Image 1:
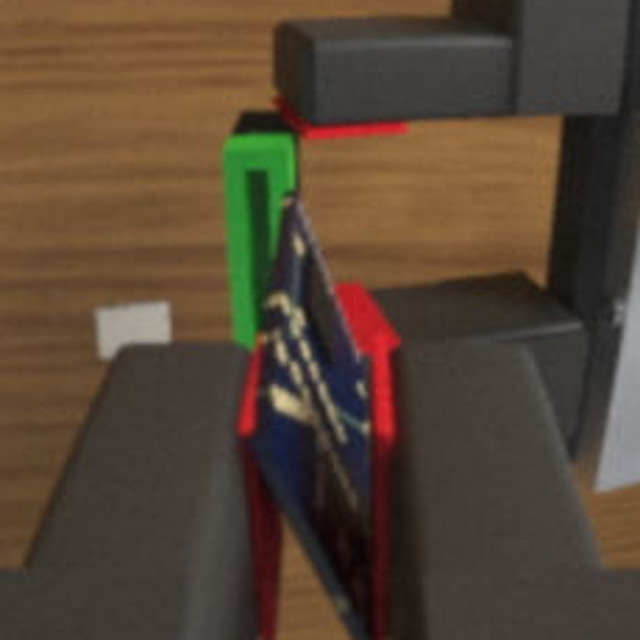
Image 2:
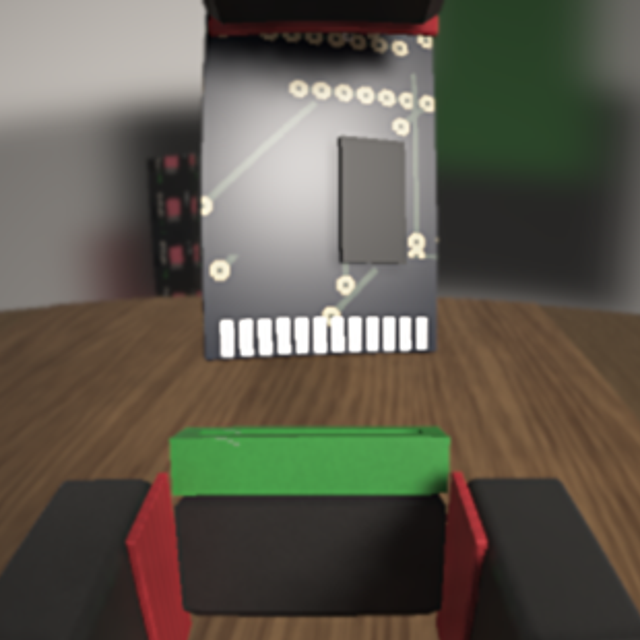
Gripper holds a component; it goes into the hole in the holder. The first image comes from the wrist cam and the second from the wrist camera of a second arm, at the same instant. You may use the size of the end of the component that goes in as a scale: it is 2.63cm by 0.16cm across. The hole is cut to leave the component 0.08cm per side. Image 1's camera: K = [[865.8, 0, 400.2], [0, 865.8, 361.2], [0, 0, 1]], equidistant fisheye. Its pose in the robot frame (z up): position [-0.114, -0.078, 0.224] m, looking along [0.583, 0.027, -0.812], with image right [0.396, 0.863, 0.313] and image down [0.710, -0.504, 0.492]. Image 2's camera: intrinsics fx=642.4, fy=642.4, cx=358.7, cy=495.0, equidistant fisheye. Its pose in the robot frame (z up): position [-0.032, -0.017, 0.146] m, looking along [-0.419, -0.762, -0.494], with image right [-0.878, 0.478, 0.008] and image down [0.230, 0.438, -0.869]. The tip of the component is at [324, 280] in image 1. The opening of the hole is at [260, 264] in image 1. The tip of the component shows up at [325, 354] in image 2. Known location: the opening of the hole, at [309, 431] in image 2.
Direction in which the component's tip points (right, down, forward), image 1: [-0.07, -0.52, 0.85]
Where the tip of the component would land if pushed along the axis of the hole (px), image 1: [326, 250]
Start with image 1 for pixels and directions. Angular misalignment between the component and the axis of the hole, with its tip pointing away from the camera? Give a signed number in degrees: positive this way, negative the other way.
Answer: -1
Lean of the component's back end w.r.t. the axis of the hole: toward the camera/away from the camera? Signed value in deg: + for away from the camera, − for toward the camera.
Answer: 1
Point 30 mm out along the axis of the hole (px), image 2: [310, 191]
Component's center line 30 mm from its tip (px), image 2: [322, 90]
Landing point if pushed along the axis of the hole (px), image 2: [325, 444]
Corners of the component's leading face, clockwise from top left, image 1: [283, 191], [295, 187], [362, 361], [351, 364]
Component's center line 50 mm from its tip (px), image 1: [322, 555]
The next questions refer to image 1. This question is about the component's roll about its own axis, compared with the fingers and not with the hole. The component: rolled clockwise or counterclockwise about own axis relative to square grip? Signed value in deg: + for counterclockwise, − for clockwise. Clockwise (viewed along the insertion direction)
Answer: 19
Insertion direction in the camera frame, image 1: [-0.06, -0.50, 0.86]
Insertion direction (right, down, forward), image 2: [-0.01, 0.97, 0.25]
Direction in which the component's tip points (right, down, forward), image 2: [0.01, 0.96, 0.27]
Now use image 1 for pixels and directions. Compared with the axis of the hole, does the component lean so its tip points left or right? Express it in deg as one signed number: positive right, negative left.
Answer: -1
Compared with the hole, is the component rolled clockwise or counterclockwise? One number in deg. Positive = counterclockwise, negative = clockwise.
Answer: 19
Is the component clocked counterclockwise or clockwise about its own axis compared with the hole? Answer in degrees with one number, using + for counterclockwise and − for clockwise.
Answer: 19
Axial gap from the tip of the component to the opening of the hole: 9.9 mm
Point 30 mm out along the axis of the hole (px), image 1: [236, 375]
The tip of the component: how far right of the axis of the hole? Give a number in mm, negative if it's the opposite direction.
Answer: 8.8
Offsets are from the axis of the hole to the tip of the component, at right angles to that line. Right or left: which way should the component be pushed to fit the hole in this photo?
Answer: It should be pushed to the left.
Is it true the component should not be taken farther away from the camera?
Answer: No
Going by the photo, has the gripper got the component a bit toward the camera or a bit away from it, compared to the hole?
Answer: A bit toward the camera, 3.5 mm.
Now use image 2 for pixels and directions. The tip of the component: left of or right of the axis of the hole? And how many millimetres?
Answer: Right, 1.9 mm
